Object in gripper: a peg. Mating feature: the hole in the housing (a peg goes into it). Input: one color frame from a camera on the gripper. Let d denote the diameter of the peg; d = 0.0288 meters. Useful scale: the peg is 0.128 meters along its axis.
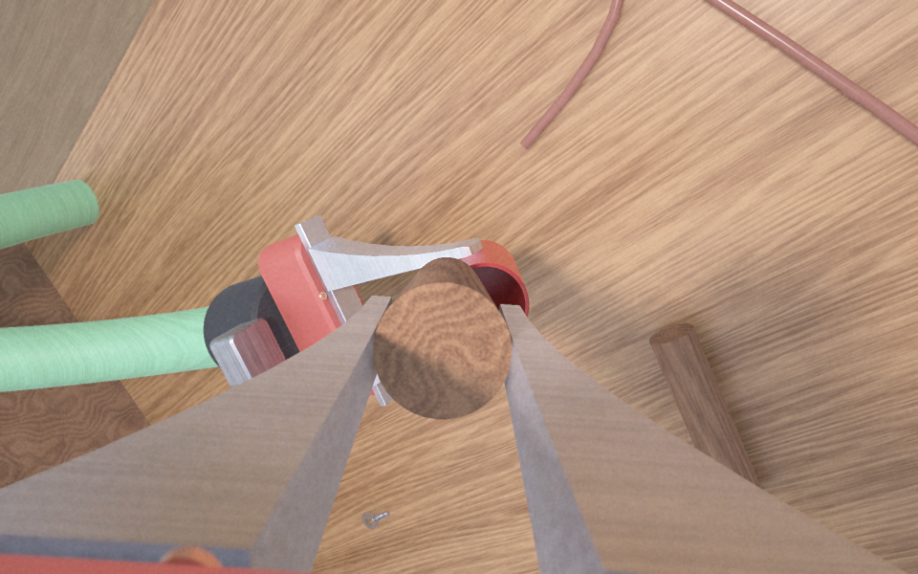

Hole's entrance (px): (485, 305)
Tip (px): (446, 291)
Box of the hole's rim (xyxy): [445, 266, 525, 343]
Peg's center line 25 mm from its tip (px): (446, 297)
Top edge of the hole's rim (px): (485, 266)
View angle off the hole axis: 14°
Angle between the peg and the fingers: 7°
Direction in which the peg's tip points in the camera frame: [-0.01, -0.09, 1.00]
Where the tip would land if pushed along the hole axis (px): (446, 290)
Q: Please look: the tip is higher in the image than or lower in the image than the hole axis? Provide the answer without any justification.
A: Higher
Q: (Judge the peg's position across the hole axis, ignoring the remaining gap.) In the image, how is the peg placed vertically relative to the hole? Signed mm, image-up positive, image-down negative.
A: +6.8 mm
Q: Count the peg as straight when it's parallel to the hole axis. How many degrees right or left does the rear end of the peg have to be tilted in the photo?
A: 2° left.
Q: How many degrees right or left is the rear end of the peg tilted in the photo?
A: 2° right.
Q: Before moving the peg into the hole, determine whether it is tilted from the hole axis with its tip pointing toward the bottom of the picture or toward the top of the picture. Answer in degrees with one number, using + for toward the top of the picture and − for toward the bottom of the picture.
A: -7
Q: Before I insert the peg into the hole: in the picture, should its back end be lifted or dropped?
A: Dropped
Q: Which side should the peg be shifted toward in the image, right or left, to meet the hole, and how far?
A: Right, 16.4 mm
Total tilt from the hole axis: 7°
